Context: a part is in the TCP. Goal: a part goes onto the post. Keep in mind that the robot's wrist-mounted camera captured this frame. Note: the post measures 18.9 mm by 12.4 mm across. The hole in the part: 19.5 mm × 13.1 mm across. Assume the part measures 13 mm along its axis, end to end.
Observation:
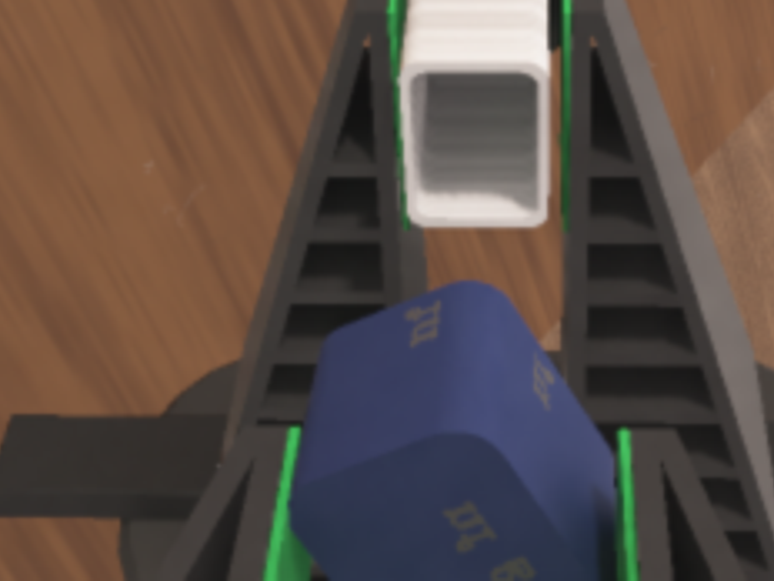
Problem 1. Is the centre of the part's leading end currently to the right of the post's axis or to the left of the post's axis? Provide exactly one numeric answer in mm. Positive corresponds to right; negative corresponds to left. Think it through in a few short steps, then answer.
Leading end at (468, 408), post at (475, 147)
Gap along the axis ≈ 22.4 mm
Pushed straight on, it lands at (478, 183)
Its miss has a component of 4.8 px right
Scale that way ≈ 11.56 px/mm
Offset = 4.8 / 11.56 = 0.4 mm
Answer: 0.4
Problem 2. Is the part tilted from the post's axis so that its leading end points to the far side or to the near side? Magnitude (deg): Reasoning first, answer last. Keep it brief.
If it were straight, the part would be seen about 53° from end-on
It's seen about 46° from end-on
Its tail end leans 53 - 46 = 7° to the near side, so its leading end points to the far side
Answer: 7° to the far side
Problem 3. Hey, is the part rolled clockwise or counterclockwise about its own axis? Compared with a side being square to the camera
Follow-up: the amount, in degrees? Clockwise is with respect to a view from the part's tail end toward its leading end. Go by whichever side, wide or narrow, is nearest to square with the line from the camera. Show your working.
Across its leading end, its midline runs from (378, 443) to (561, 372)
Square to the camera, that would run from (364, 399) to (572, 417)
So it's rolled about 32° counterclockwise
Answer: 32° counterclockwise
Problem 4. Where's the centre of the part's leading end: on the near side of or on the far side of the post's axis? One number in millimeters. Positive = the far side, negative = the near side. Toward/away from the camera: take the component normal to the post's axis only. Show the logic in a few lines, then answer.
Leading end at (468, 408), post at (475, 147)
Gap along the axis ≈ 22.4 mm
Pushed straight on, it lands at (478, 183)
Its miss has a component of 35.3 px to the far side
Scale that way ≈ 8.61 px/mm
Offset = 35.3 / 8.61 = 4.1 mm
Answer: 4.1
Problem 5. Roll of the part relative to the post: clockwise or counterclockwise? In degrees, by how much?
28° counterclockwise
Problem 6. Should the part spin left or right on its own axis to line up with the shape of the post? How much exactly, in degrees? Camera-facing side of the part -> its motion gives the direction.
28° right
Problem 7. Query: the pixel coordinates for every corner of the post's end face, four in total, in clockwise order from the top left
(398, 61), (548, 61), (547, 227), (408, 226)
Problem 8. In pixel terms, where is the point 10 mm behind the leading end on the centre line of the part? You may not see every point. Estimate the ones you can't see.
(459, 527)
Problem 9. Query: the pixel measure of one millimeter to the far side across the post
8.8
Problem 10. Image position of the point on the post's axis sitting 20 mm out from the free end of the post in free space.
(466, 342)
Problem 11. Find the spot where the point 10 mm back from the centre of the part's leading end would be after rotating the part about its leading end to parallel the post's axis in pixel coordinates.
(462, 539)
